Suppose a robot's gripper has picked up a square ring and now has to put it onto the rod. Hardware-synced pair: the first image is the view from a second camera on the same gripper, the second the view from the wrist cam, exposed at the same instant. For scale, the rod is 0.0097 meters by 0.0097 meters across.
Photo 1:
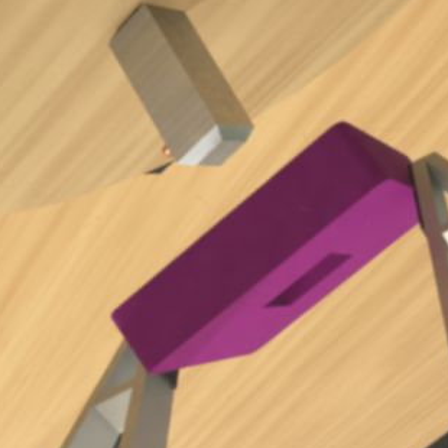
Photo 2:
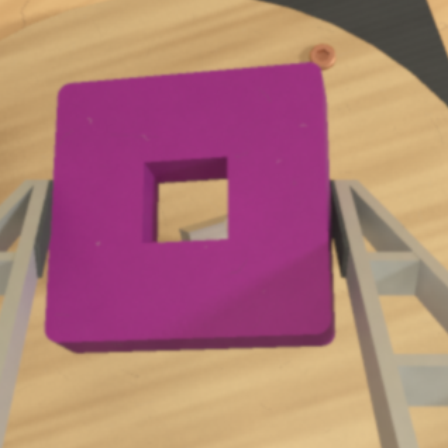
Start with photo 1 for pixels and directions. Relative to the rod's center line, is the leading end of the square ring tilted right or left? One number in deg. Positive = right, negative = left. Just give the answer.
-5

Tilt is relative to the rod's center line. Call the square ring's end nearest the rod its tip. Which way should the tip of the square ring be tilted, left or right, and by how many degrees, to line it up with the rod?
Right, 5 degrees

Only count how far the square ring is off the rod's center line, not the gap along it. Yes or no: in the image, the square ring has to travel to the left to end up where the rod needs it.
Yes

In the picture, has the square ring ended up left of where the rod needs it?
No

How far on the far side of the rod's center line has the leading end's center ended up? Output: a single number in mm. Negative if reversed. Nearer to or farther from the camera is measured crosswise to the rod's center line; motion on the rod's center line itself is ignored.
0.7

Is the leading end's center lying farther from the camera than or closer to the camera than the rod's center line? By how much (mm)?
farther, 0.7 mm

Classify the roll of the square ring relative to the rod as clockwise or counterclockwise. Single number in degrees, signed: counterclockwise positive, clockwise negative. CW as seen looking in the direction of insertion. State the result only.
-15

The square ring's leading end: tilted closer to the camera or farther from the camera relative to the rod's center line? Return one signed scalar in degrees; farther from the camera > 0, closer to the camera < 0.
-3
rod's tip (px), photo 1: (221,153)
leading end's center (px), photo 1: (271,228)
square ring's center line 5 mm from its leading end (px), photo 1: (290,254)
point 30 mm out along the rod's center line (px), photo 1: (318,317)
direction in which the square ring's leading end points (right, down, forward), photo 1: [-0.58, -0.79, 0.20]
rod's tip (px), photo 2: (211,244)
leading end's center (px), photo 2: (197,219)
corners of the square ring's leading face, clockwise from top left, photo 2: (77,108), (326,88), (336,346), (65,354)
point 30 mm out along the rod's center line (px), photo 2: (187,198)
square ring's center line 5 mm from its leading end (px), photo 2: (191,209)
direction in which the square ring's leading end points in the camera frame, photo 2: [0.21, 0.30, 0.93]
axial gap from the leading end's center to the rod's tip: 14.3 mm
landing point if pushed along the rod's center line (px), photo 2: (208,239)
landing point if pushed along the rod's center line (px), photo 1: (226,152)

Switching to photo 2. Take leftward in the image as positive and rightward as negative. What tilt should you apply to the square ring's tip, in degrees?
4°

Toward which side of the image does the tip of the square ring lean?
Right
